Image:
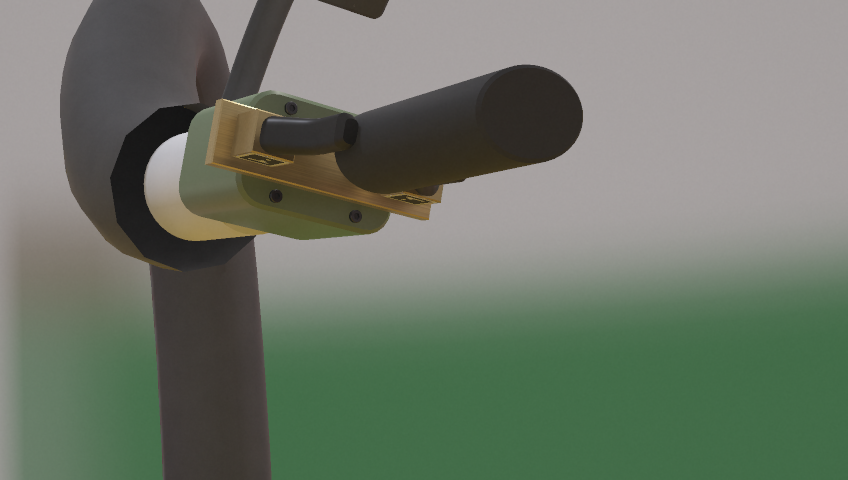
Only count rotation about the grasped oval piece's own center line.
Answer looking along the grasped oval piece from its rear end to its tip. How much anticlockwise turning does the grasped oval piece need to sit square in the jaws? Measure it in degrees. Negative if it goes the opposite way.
17.2

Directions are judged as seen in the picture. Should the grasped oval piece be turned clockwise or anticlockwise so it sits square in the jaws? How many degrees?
clockwise, 17.2 degrees

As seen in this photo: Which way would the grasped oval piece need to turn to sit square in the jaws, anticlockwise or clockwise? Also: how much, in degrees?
clockwise, 17.2 degrees

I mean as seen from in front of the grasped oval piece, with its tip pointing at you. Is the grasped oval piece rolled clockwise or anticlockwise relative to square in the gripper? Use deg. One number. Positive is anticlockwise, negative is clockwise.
17.2
